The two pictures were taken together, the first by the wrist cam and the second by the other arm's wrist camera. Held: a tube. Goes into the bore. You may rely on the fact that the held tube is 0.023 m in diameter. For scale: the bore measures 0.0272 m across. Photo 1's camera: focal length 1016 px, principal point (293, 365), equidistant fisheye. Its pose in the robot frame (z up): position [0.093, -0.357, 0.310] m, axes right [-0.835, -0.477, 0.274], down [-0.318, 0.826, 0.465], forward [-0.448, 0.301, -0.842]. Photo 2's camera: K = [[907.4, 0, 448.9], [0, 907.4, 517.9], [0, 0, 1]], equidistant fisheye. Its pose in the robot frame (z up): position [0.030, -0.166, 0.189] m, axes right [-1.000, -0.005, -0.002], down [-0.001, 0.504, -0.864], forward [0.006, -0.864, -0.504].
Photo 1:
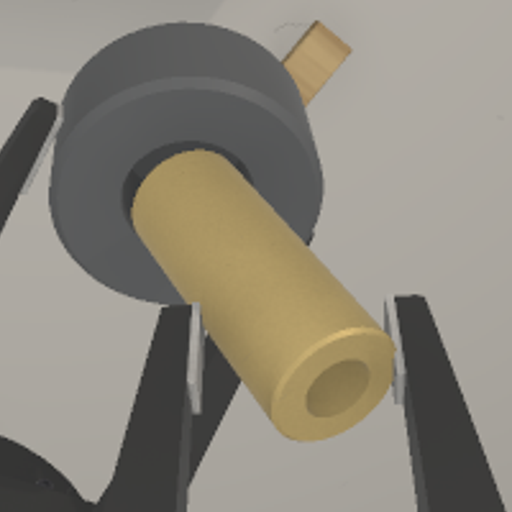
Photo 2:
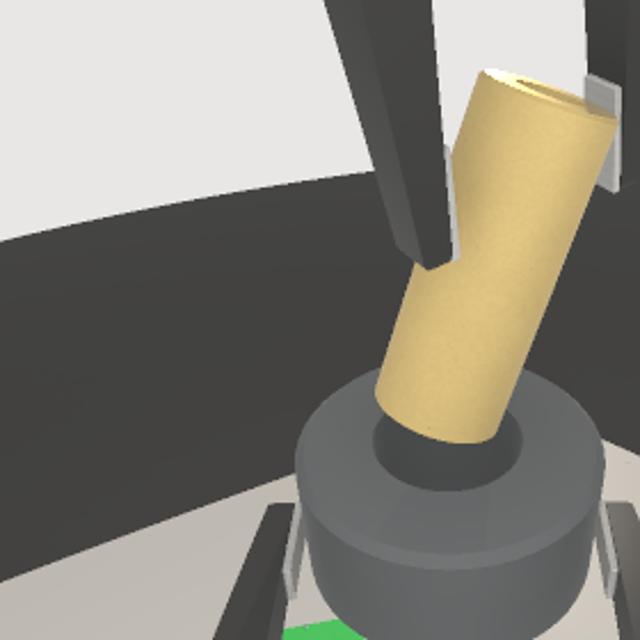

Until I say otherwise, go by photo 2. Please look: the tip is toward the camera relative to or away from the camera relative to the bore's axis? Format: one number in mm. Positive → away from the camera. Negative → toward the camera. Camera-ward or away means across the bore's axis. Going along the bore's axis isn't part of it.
2.3
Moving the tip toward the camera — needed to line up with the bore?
yes
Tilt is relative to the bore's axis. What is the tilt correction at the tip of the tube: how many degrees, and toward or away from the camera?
11.2° away from the camera
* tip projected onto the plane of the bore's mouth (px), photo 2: (437, 429)
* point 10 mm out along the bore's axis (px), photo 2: (447, 395)
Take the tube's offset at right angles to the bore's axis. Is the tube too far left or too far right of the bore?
left
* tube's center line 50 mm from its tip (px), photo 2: (532, 141)
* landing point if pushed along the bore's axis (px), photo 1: (185, 187)
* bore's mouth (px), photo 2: (447, 438)
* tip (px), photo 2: (437, 406)
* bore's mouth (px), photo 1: (188, 198)
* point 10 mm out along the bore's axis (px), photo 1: (190, 227)
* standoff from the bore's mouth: 5.5 mm
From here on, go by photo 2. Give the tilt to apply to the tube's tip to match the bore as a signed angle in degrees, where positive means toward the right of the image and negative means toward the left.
+18.0°
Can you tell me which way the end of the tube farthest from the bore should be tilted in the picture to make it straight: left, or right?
Left
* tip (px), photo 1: (186, 202)
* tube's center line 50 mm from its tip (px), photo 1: (311, 356)
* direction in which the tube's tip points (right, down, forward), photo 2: [-0.30, 0.78, 0.55]
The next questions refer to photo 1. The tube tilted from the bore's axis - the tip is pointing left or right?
left
